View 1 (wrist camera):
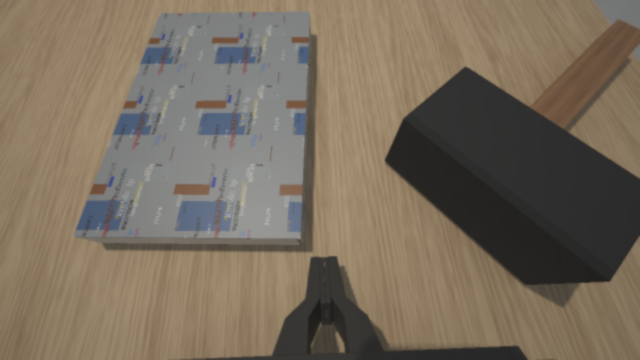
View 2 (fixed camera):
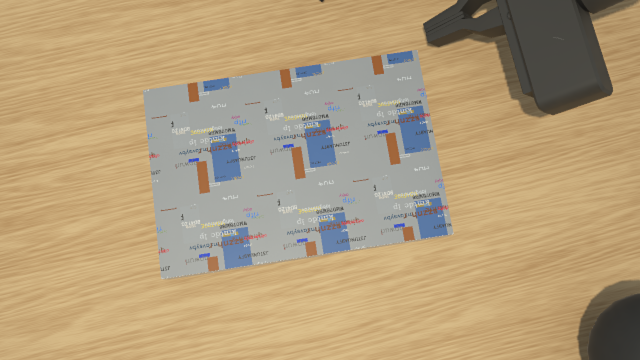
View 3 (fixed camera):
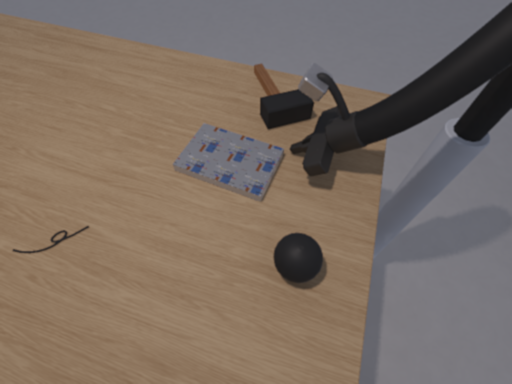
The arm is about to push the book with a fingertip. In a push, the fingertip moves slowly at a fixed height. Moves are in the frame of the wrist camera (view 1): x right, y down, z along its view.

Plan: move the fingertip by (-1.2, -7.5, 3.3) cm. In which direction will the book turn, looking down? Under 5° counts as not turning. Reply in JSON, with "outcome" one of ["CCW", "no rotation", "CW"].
{"outcome": "no rotation"}

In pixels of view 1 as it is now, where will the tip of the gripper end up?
(306, 139)

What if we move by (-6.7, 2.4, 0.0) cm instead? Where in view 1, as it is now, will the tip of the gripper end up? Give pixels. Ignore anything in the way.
(202, 311)
